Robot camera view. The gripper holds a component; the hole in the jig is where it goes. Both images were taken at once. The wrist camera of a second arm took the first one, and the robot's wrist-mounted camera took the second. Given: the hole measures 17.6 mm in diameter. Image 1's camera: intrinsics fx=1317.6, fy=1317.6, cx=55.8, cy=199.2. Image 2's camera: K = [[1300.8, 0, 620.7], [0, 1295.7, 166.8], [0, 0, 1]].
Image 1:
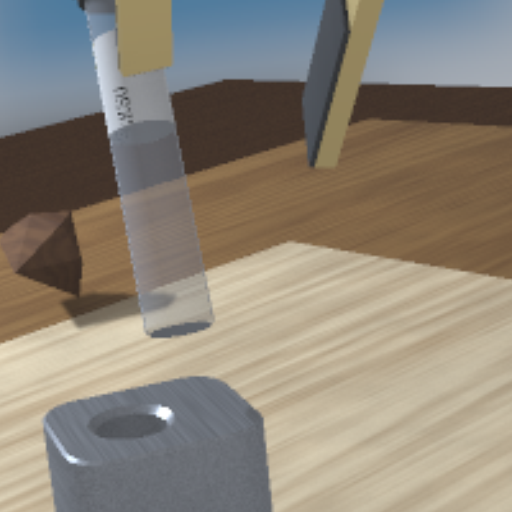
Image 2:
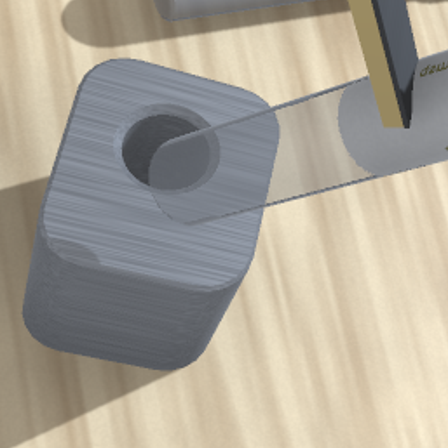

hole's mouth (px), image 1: (131, 421)
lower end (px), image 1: (180, 330)
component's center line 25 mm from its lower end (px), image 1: (161, 232)
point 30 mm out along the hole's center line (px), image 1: (116, 302)
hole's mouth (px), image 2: (167, 148)
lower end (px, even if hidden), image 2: (184, 182)
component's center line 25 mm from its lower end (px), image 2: (271, 156)
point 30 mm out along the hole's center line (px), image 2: (191, 77)
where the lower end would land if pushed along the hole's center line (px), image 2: (169, 221)
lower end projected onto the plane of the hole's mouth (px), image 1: (188, 402)
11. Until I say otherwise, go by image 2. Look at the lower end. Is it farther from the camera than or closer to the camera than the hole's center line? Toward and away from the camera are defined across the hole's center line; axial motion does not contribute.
closer
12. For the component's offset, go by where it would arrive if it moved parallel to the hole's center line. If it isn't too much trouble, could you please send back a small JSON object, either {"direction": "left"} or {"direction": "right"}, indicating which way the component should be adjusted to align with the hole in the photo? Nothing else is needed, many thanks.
{"direction": "left"}
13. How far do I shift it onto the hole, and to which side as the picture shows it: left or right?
5 mm to the left
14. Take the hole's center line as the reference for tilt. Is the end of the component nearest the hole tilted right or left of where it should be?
left
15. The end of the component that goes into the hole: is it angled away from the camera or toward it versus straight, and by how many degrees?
Away from the camera, 2°
